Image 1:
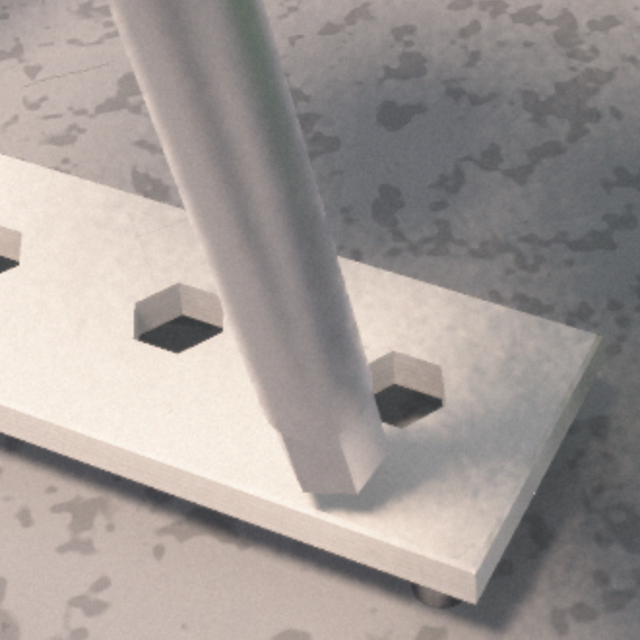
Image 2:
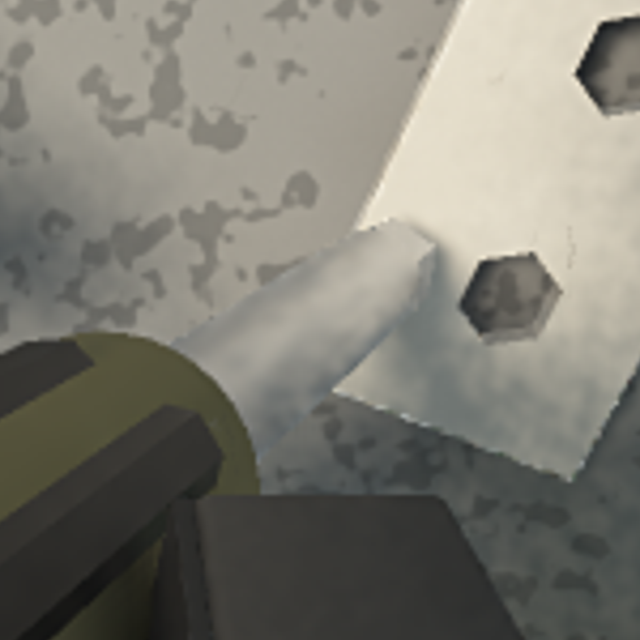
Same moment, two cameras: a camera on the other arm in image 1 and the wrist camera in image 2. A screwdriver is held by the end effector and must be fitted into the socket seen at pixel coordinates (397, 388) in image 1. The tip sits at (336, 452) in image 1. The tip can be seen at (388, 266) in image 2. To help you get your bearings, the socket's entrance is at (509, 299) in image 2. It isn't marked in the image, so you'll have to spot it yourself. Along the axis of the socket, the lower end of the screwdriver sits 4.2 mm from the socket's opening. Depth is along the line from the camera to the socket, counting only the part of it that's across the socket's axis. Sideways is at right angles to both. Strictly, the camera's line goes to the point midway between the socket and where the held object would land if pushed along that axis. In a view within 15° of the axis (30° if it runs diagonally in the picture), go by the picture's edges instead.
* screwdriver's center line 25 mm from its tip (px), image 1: (279, 281)
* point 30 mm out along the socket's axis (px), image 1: (387, 107)
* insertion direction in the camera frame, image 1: [0.03, 0.83, 0.55]
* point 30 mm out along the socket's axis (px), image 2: (569, 402)
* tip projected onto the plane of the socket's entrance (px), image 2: (384, 255)
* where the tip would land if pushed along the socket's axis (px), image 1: (338, 489)
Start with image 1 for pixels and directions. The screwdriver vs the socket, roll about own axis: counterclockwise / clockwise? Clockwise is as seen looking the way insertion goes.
counterclockwise
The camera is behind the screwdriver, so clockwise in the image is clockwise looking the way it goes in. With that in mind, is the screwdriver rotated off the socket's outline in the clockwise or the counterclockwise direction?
It's rotated off in the counterclockwise direction.
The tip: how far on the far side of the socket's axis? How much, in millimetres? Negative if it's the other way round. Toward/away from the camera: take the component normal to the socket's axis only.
-10.6
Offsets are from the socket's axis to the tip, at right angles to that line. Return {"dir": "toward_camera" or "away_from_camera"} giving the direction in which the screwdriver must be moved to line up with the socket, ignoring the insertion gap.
{"dir": "away_from_camera"}
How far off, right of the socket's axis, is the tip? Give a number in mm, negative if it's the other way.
-5.2
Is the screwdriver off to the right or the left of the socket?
It's off to the left.
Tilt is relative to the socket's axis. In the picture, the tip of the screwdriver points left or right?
right
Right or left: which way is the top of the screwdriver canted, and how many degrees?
Left, 7 degrees
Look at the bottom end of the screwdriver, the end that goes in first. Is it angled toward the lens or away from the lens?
away
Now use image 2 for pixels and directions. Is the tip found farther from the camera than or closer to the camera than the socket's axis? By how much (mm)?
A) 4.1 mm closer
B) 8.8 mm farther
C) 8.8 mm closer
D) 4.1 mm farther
C
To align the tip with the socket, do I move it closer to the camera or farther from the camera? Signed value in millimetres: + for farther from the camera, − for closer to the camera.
8.8
